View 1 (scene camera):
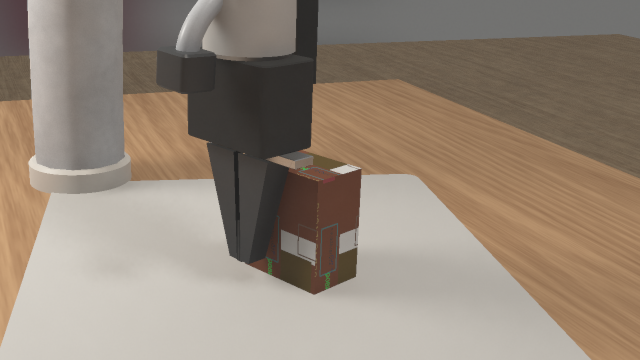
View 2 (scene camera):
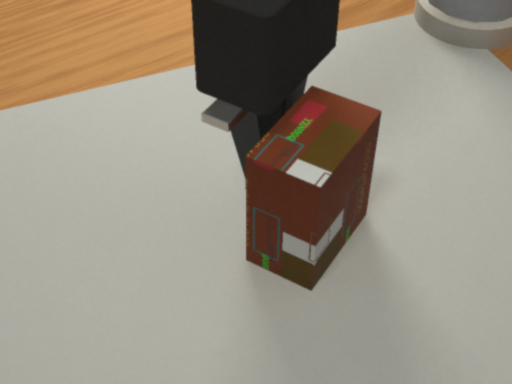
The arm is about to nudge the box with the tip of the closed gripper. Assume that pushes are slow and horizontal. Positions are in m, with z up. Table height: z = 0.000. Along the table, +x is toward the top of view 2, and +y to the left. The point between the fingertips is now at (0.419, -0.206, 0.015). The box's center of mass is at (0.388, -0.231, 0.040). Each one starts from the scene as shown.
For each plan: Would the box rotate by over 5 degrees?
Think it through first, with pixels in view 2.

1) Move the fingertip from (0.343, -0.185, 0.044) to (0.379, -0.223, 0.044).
Center of mass: (311, 188)
Path: (226, 243) to (299, 193)
Looking along the push, its line passes 0.001 m right of the center of mass.
That leaves almost no lever to turn it.
Answer: No

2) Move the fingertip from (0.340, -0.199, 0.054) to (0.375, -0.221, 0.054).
Center of mass: (311, 188)
Path: (253, 234) to (296, 185)
Looking along the push, its line passes 0.001 m left of the center of mass.
That leaves almost no lever to turn it.
Answer: No
